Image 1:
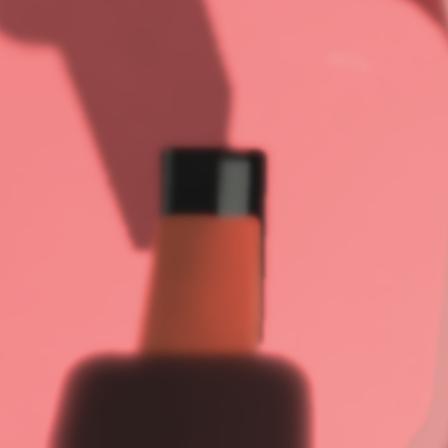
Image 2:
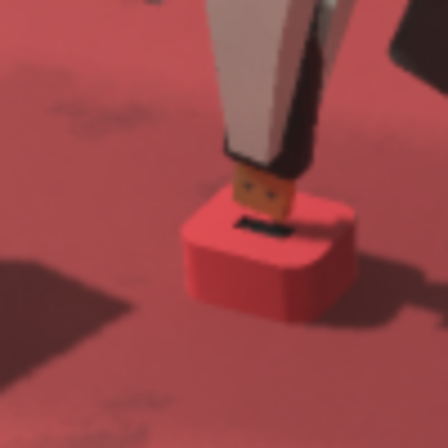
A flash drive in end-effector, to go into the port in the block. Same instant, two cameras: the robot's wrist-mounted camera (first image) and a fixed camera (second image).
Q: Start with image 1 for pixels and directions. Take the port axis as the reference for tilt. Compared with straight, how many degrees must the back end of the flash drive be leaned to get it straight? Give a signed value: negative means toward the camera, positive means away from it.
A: +10°
